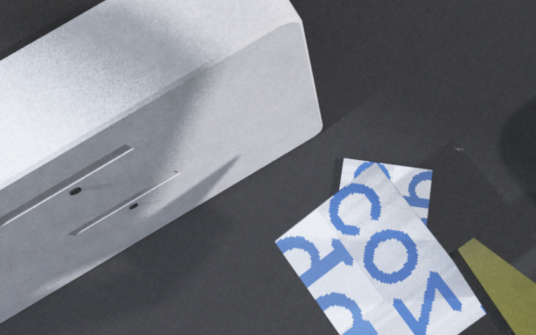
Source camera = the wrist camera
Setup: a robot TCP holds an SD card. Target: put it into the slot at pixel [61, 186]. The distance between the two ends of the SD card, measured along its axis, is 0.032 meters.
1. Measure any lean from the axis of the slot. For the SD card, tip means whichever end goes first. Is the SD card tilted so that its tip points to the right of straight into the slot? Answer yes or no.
no

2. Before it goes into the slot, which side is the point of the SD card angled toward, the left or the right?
It's angled toward the left.

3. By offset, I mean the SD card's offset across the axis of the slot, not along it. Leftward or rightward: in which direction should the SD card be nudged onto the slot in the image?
Leftward

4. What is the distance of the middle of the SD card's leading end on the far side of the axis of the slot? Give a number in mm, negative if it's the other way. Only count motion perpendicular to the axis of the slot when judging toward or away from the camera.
11

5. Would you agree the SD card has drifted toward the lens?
No

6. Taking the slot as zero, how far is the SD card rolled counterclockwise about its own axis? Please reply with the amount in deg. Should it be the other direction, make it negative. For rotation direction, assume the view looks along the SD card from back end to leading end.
11

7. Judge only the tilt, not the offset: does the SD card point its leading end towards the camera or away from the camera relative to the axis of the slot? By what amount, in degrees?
3 degrees away
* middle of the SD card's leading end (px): (325, 202)
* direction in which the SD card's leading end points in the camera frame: [-0.59, -0.77, 0.24]
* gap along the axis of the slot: 23 mm
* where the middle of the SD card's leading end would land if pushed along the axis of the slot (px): (265, 103)
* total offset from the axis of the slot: 40 mm
